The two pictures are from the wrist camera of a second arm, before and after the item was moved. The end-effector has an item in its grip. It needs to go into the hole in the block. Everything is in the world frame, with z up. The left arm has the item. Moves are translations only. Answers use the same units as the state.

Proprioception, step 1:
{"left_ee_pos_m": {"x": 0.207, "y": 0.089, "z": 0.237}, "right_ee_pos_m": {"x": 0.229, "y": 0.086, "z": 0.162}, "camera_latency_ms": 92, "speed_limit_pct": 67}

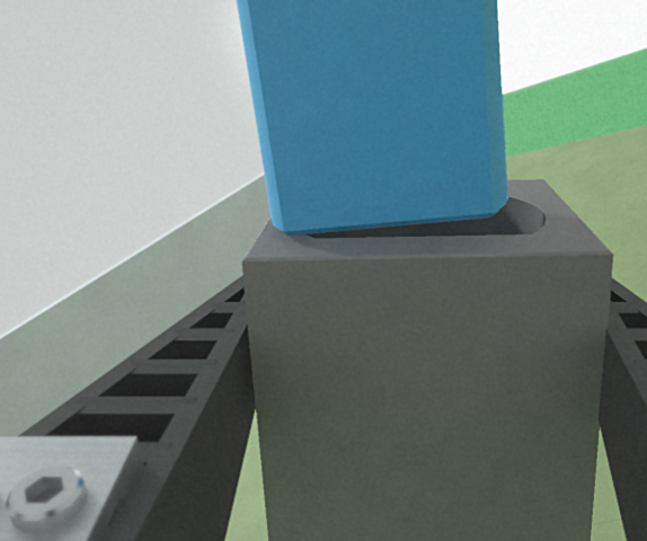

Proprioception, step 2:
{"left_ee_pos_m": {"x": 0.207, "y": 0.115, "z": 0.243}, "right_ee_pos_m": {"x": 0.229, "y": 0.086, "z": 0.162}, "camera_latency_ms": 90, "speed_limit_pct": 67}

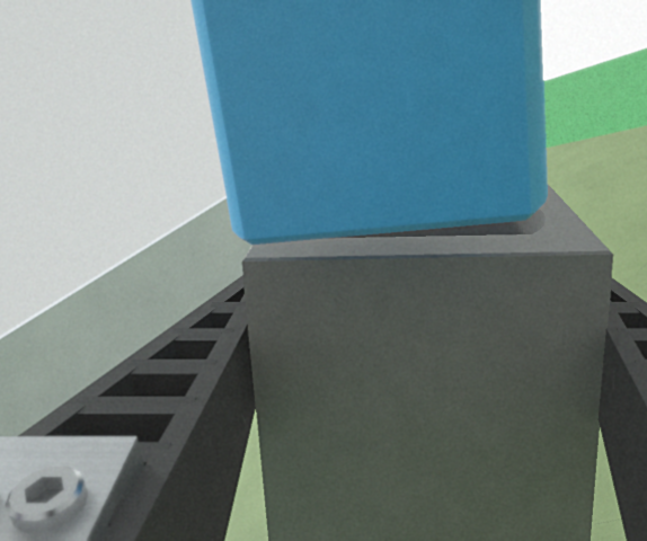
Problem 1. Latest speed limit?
67%
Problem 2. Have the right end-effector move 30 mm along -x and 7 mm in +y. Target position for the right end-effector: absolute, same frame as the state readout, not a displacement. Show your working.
Now at {"x": 0.229, "y": 0.086, "z": 0.162}
Move by {"x": -0.030, "y": 0.007, "z": 0.000}
x: 0.229 - 0.030 = 0.199
y: 0.086 + 0.007 = 0.093
z: 0.162 + 0.000 = 0.162
=> {"x": 0.199, "y": 0.093, "z": 0.162}
